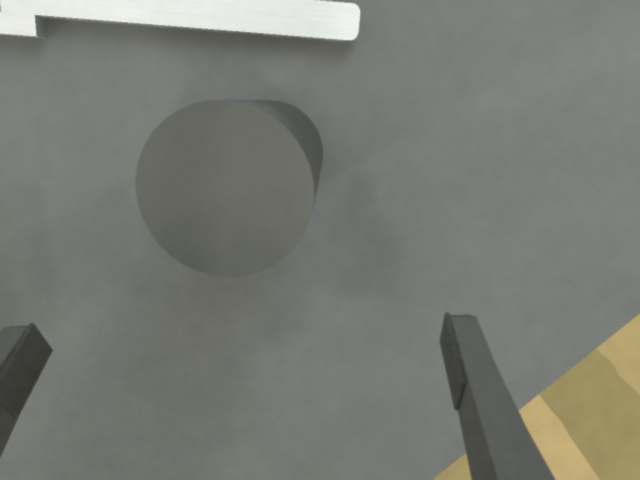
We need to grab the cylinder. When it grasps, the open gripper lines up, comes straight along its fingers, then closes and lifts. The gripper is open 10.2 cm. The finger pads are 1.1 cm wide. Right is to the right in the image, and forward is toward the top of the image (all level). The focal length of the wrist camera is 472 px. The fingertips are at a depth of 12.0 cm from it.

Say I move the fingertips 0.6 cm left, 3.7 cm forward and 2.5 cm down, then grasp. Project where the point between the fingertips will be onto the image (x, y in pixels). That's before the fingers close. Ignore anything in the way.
[229, 170]

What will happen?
It's held firmly, and lifts cleanly.

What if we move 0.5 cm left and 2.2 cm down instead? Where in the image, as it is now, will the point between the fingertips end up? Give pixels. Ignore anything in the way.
[237, 296]

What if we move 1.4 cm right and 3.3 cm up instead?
[280, 417]
